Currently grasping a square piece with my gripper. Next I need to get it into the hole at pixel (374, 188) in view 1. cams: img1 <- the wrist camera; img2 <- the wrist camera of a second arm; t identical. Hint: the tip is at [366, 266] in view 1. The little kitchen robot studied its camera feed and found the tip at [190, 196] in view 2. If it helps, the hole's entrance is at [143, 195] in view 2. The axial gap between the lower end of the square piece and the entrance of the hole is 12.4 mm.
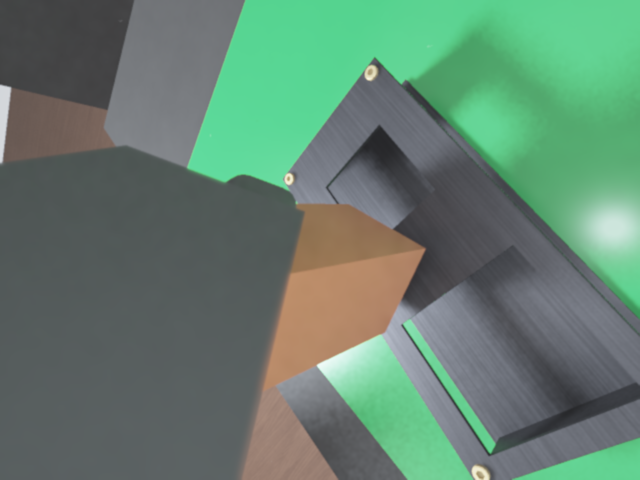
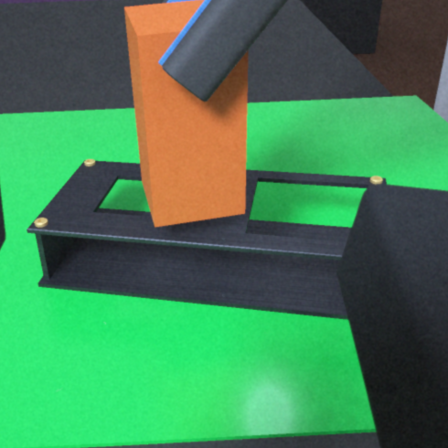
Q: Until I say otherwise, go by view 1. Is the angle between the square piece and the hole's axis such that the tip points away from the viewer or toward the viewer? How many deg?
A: toward, 3°
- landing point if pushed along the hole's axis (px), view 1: [380, 264]
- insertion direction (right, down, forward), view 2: [0.03, 0.85, 0.53]
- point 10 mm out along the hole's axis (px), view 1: [362, 186]
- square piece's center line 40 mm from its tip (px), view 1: [302, 280]
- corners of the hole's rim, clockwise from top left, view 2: [117, 175], [190, 180], [173, 218], [92, 212]
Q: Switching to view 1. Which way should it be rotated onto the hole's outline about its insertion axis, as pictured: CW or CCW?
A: CW
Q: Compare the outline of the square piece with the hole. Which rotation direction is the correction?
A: Clockwise
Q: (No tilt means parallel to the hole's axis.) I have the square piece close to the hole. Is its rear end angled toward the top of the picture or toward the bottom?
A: Bottom
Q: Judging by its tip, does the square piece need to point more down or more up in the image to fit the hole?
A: down
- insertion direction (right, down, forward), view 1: [0.64, -0.02, 0.77]
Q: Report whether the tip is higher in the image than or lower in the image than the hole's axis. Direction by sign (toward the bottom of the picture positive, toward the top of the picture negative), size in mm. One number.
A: 35.8
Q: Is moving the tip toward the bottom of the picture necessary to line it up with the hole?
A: no
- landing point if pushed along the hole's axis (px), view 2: [191, 218]
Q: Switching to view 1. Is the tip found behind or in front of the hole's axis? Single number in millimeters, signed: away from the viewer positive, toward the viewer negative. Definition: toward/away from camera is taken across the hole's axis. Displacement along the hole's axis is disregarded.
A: -4.0
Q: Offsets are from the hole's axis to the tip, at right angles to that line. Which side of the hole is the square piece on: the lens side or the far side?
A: the lens side
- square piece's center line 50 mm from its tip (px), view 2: [186, 97]
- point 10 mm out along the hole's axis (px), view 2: [142, 178]
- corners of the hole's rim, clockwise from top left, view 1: [379, 124], [435, 189], [369, 250], [325, 187]
